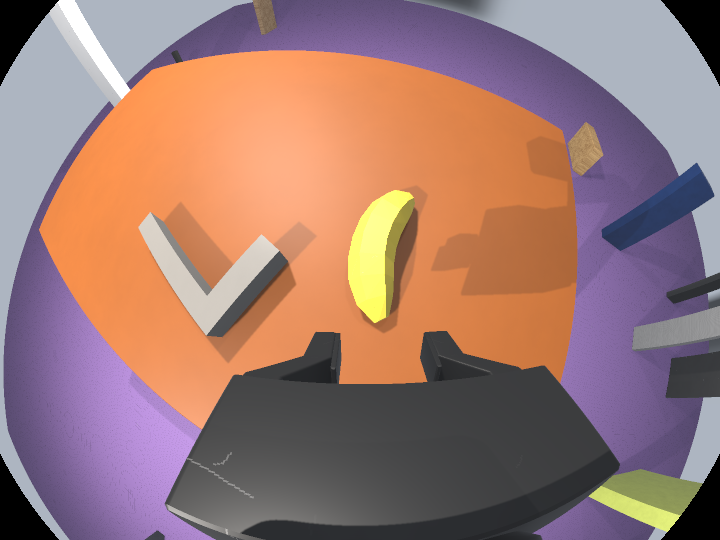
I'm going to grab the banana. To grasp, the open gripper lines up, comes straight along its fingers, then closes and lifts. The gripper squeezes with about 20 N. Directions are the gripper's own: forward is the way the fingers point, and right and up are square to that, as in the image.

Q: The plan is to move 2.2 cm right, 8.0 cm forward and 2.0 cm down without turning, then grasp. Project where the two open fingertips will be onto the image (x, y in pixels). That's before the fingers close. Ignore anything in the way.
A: (377, 306) and (423, 305)

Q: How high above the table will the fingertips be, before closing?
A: 0.2 cm

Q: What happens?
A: A finger hits the banana on the way in.
